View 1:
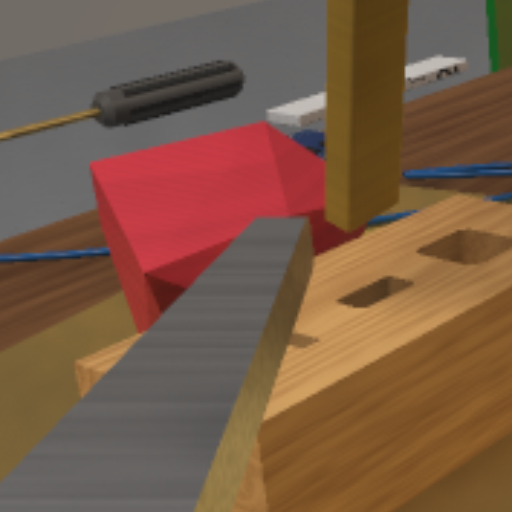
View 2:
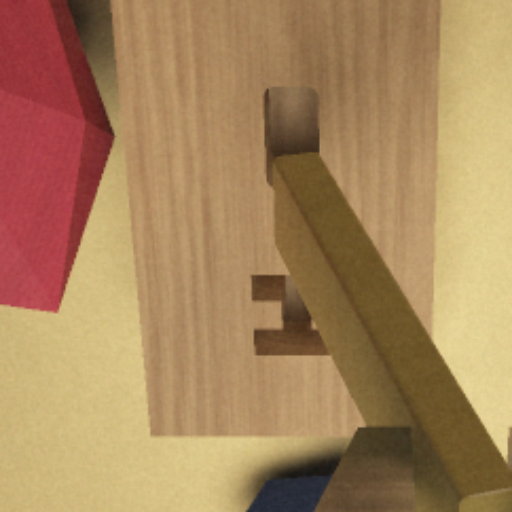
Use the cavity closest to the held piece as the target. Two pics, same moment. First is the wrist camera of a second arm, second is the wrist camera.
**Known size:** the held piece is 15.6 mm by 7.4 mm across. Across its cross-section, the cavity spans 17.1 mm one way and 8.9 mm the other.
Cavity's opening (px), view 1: (376, 292)
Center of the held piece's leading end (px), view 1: (362, 210)
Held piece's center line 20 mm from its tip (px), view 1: (364, 130)
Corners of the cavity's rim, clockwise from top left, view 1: (332, 301), (387, 275), (417, 282), (363, 309)
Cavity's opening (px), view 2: (291, 138)
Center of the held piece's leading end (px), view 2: (297, 200)
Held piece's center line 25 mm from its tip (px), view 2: (343, 285)
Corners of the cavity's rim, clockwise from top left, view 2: (262, 86), (318, 86), (320, 189), (266, 189)
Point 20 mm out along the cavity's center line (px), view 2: (285, 181)
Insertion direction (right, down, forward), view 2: [0.00, -0.52, 0.86]
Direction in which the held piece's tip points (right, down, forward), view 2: [-0.30, -0.61, 0.73]
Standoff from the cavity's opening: 19.9 mm
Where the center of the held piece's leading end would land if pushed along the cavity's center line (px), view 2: (302, 157)
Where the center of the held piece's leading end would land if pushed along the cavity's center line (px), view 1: (371, 298)
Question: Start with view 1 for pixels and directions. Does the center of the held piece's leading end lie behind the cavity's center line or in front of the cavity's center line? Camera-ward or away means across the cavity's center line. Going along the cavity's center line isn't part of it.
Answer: In front
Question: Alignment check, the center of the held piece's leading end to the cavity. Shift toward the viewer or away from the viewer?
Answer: Away
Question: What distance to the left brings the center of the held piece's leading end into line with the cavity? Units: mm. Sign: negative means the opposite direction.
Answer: -1.1
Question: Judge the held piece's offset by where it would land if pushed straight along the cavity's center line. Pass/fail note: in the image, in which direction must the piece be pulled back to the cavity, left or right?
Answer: Right
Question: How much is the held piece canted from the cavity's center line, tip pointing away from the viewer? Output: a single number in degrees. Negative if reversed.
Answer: 18
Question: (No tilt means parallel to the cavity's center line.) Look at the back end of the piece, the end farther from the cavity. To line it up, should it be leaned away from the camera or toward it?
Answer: Away
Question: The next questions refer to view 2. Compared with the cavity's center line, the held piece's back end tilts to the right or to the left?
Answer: Right
